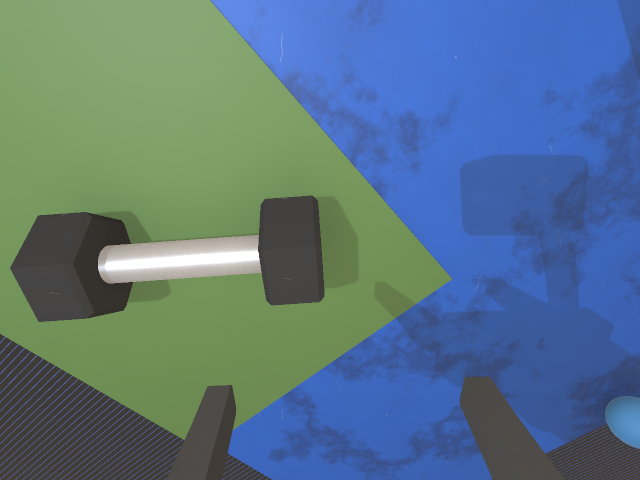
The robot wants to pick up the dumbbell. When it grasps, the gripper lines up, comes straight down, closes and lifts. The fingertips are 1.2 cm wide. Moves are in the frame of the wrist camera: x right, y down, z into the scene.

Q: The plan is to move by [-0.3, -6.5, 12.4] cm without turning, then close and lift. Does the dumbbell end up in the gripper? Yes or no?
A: No

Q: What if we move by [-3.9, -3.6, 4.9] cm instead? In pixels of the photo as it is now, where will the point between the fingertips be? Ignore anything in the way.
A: [247, 257]

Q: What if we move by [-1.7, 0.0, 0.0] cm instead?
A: [288, 392]

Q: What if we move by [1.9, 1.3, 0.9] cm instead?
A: [406, 421]

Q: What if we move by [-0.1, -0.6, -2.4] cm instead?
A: [351, 413]
